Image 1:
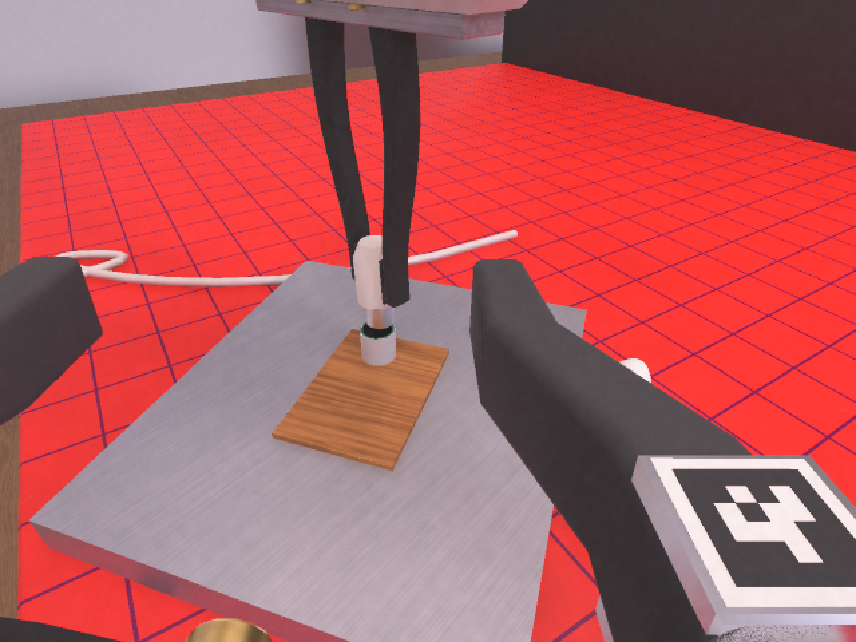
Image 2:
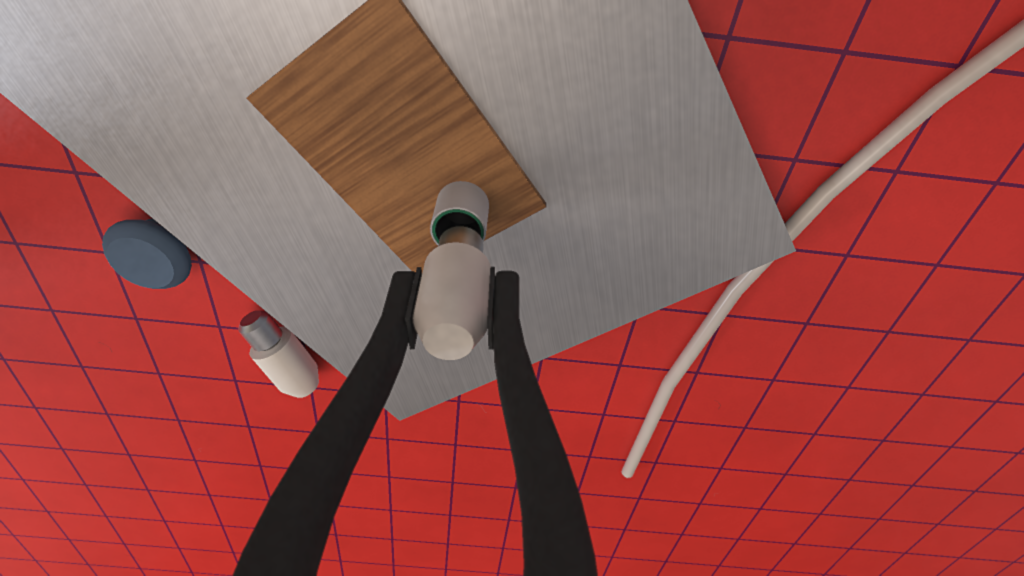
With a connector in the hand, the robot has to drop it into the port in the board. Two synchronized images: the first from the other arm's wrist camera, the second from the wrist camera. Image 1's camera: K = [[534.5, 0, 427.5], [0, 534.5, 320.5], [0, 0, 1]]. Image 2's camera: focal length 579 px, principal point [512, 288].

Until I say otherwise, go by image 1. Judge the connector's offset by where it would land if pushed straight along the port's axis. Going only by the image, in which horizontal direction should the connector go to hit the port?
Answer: Leftward

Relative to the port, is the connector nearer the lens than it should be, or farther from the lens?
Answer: Farther

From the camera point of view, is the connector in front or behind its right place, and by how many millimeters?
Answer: Behind, 2.3 mm

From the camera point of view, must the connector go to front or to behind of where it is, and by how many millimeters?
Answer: To front, 2.3 mm
